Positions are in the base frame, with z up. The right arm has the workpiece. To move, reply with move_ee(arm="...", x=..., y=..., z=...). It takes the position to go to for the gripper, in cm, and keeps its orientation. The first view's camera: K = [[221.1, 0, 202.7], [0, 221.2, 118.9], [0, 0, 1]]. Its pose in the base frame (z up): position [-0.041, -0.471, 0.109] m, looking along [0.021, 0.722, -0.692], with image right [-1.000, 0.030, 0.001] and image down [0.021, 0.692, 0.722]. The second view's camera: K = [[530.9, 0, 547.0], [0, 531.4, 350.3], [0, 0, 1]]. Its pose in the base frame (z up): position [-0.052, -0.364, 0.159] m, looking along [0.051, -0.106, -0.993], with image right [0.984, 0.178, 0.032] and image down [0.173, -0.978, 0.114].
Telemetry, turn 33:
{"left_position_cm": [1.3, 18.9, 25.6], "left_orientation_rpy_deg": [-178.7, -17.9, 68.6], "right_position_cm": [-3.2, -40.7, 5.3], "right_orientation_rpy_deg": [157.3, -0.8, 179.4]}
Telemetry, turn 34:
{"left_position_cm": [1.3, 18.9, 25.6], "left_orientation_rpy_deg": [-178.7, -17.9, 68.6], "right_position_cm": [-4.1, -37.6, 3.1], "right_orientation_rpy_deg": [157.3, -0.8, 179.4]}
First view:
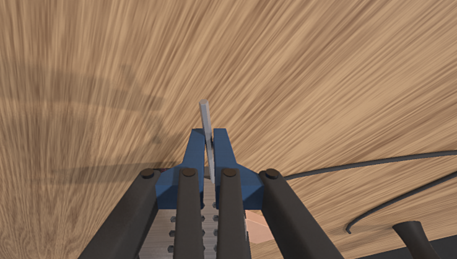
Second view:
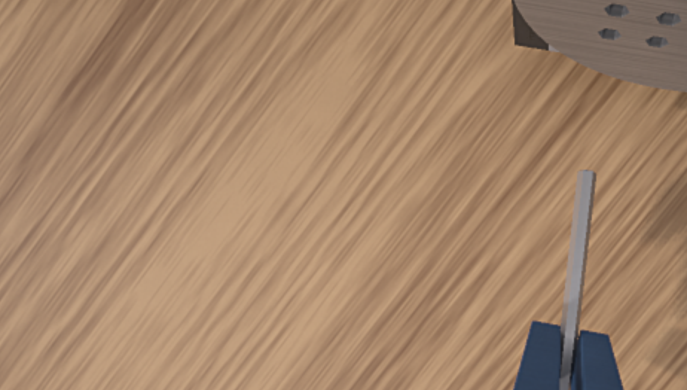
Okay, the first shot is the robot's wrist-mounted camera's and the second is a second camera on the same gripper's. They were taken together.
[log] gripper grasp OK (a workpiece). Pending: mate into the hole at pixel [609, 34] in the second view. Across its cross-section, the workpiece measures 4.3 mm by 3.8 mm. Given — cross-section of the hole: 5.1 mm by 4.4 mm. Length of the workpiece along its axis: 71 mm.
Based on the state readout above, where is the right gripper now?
[-4.1, -37.6, 3.1]
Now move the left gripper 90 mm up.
move_ee(arm="left", x=1.3, y=18.9, z=34.6)
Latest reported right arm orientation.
[157.3, -0.8, 179.4]
